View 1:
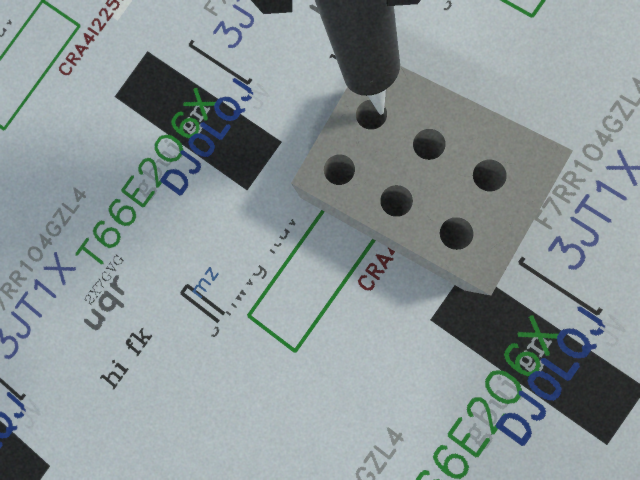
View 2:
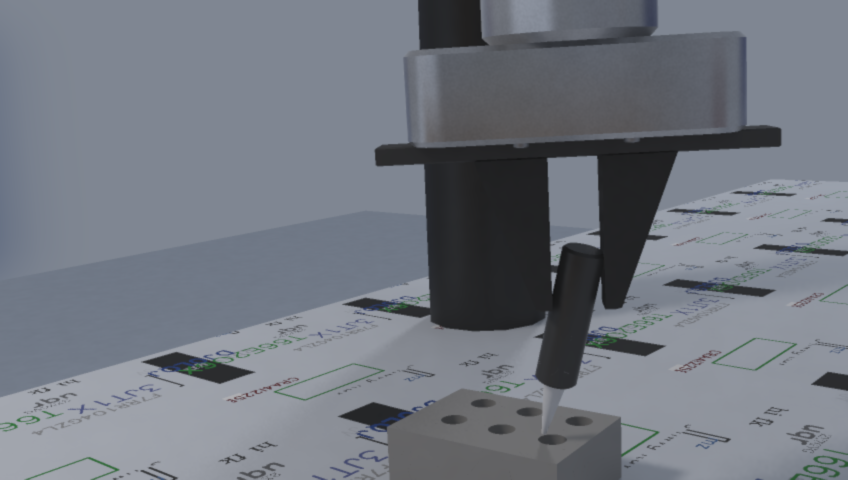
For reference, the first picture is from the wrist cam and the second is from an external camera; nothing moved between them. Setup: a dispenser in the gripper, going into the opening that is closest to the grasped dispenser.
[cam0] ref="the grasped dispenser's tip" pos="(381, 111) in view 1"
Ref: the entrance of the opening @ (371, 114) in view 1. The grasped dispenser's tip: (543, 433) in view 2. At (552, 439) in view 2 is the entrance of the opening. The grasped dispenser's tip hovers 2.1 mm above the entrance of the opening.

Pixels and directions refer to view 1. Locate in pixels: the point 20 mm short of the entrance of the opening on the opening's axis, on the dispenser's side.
(376, 81)

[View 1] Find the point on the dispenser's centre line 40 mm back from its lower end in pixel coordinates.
(357, 11)

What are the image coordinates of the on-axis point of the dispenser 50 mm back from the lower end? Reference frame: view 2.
(573, 300)

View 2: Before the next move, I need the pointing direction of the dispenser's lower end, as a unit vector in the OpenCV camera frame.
[-0.16, 0.95, 0.27]

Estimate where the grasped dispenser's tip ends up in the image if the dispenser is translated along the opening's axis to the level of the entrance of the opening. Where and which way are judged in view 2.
(544, 439)

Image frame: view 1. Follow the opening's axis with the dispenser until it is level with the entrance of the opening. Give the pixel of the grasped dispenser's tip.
(380, 114)

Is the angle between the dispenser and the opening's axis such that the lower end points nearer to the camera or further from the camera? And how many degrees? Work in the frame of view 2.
further, 5.1 degrees

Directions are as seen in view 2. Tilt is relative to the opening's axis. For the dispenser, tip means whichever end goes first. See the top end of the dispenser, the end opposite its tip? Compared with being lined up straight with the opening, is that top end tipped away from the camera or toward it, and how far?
Toward the camera, 5.1 degrees.

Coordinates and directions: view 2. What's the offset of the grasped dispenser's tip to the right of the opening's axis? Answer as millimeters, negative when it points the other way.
-2.9

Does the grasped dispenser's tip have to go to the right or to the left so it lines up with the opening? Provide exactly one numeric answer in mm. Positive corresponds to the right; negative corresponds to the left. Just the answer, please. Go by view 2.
2.9

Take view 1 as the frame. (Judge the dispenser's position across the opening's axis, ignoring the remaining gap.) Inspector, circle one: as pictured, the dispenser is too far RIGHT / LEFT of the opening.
Right
